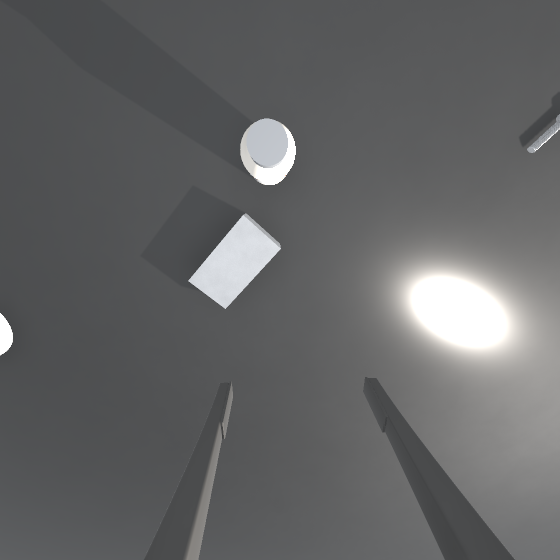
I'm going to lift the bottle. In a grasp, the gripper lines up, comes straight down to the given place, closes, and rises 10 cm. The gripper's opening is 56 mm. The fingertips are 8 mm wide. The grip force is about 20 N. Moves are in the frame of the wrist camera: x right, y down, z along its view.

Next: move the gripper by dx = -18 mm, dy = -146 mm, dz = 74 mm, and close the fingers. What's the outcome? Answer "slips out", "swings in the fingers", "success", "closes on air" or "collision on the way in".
success
